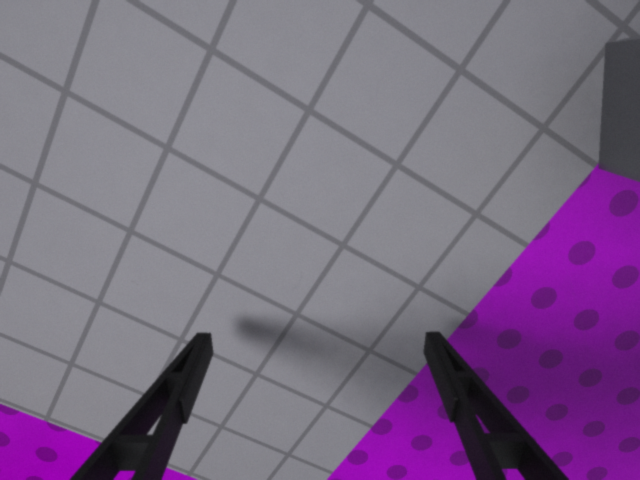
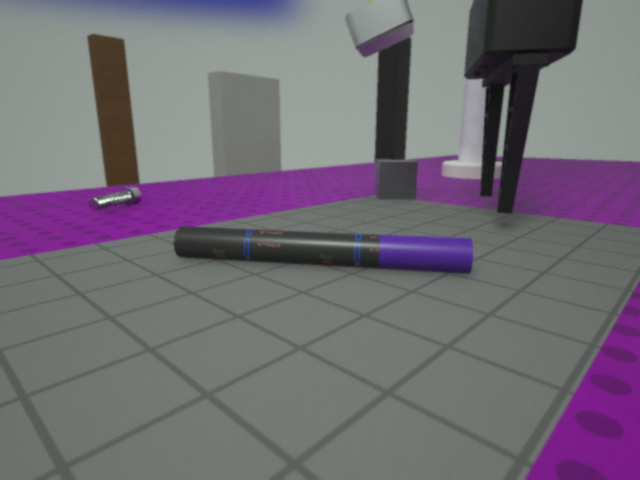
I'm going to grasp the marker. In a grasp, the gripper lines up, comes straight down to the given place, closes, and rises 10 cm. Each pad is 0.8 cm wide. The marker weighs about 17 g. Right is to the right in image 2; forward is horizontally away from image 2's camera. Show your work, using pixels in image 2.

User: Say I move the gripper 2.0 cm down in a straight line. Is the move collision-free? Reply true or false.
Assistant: Path of the gripper's tip: [494, 203] to [491, 229]
Height above the table: 1.3 cm to -0.7 cm
After 1.3 cm, a finger hits the table at [479, 211].
Answer: false
